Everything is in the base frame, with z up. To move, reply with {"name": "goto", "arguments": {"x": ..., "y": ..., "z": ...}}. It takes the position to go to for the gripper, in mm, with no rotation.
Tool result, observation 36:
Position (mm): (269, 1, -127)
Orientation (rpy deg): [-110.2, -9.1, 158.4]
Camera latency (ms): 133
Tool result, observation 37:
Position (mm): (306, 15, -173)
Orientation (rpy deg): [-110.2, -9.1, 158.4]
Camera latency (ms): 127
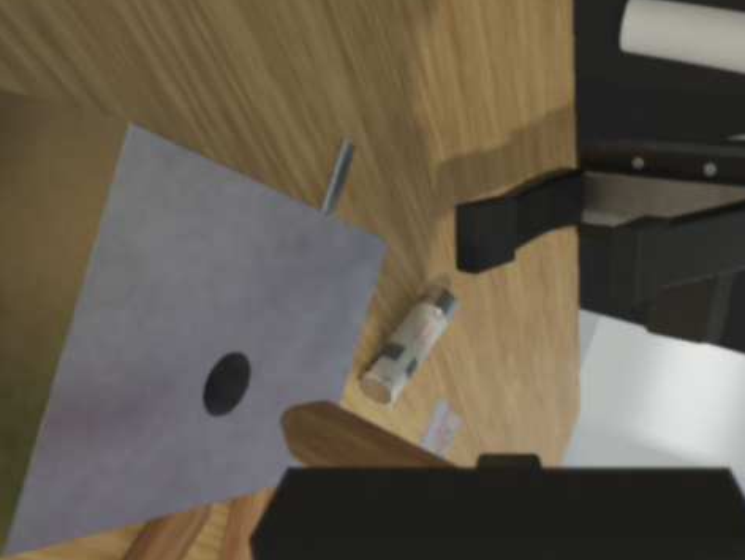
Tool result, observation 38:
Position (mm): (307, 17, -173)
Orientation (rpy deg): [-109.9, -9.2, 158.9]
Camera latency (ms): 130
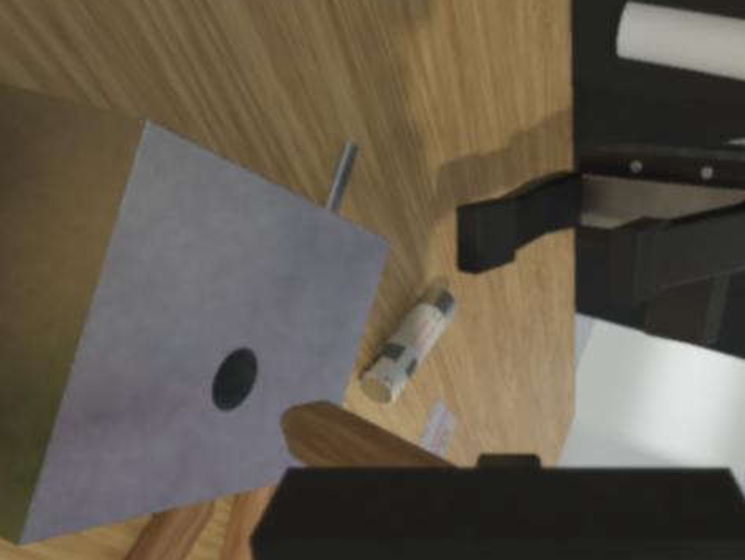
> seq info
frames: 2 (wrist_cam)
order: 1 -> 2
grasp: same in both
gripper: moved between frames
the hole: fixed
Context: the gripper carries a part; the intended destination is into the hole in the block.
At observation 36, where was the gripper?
(269, 1, -127)

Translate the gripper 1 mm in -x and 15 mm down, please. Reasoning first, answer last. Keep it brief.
Now at (307, 17, -173)
Move by (-1, 0, -15)
x: 307 - 1 = 306
y: 17 + 0 = 17
z: -173 - 15 = -188
Final answer: {"name": "goto", "arguments": {"x": 306, "y": 17, "z": -188}}
